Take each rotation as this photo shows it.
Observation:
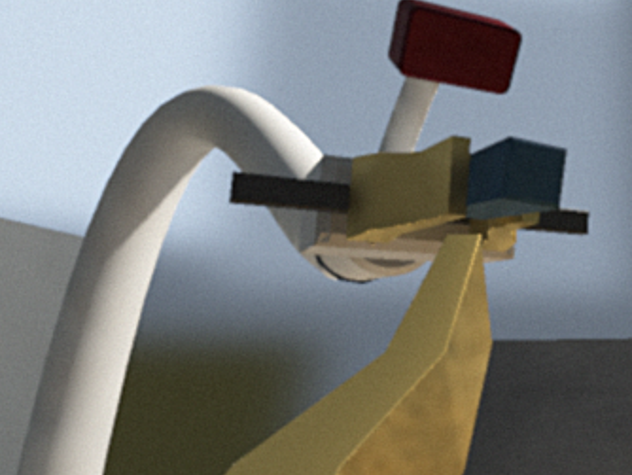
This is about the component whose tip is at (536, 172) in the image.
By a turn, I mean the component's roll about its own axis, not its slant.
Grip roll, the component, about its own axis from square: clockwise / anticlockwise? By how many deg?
4° clockwise
